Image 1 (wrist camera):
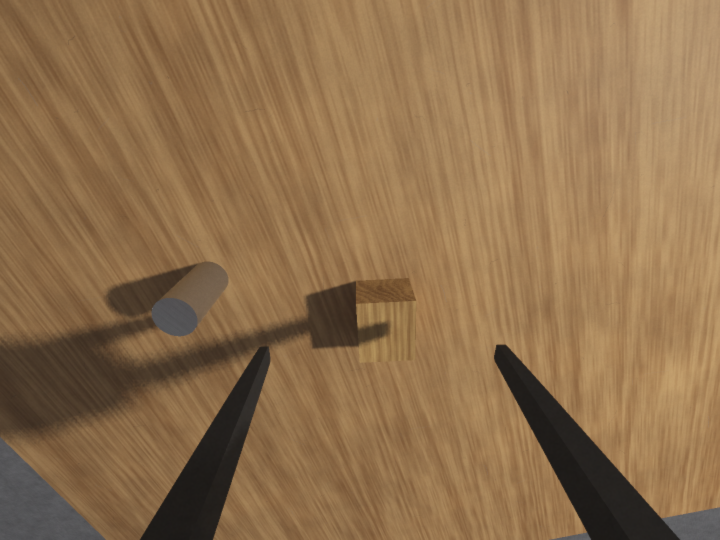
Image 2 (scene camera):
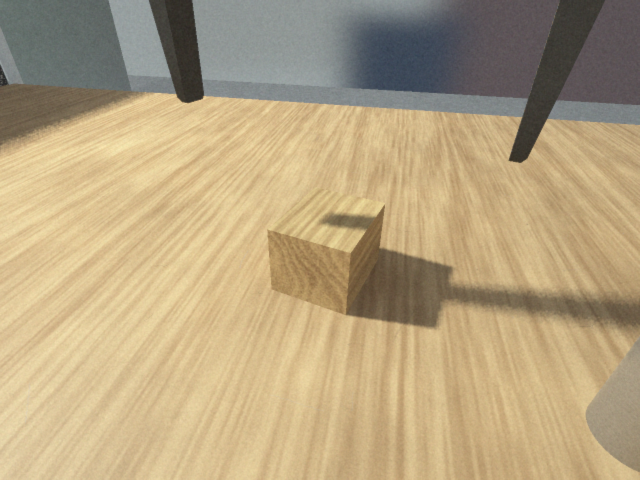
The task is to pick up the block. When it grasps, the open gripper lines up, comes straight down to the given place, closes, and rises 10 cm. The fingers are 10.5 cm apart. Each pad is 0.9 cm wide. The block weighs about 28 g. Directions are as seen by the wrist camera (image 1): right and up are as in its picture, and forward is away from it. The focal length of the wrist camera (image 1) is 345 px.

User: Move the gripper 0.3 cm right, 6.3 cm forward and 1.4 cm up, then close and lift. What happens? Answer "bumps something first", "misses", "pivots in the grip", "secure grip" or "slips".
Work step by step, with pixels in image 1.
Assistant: Open fingertips: (300, 307) and (461, 306)
Their height above the table: 1.1 cm
Way in: clear.
The fingers overlap it by 2.0 cm from their tips.
Width at the pads: 3.5 cm
Once gripped, the pads press on it head-on.
Weight: about 28 g
Center of mass: (384, 319), 0.7 cm horizontally from the middle of where it's gripped
The pads can hold that.
Answer: secure grip

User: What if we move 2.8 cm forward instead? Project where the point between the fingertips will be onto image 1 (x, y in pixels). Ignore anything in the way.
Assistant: (379, 340)

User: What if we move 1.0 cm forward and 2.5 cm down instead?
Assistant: (381, 397)

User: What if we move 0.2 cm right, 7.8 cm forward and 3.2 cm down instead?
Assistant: (378, 371)

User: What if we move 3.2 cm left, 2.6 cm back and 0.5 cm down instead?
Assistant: (305, 382)
